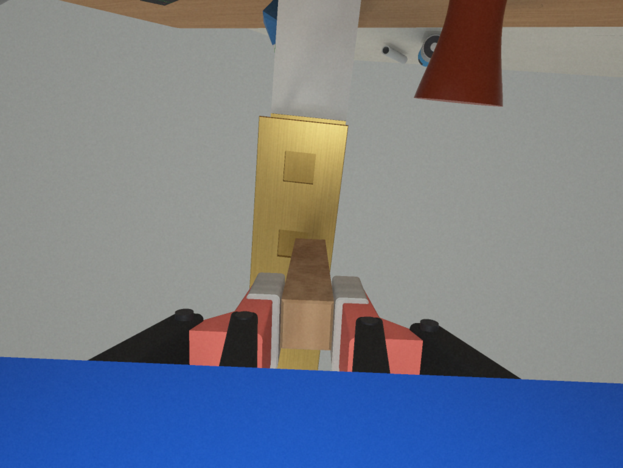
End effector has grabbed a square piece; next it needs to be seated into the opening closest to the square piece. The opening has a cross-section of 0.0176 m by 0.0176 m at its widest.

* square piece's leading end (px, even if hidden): [309, 253]
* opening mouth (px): [292, 244]
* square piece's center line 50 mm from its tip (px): [308, 278]
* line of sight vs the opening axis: 21°
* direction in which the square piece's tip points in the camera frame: [0.01, -0.18, 0.98]
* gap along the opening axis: 13.8 mm
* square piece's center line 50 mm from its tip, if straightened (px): [303, 292]
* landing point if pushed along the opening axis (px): [310, 244]
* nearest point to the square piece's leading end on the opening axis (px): [290, 252]
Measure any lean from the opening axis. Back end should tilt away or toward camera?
away
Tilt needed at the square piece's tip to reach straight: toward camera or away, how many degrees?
Toward, 8°
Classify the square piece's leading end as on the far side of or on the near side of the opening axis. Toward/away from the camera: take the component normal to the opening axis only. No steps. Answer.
near side
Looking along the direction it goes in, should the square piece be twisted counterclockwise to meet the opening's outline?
No.
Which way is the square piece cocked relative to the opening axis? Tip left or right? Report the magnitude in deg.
left, 1°
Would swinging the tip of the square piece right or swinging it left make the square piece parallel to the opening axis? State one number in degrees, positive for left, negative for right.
-1
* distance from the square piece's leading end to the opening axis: 11.3 mm
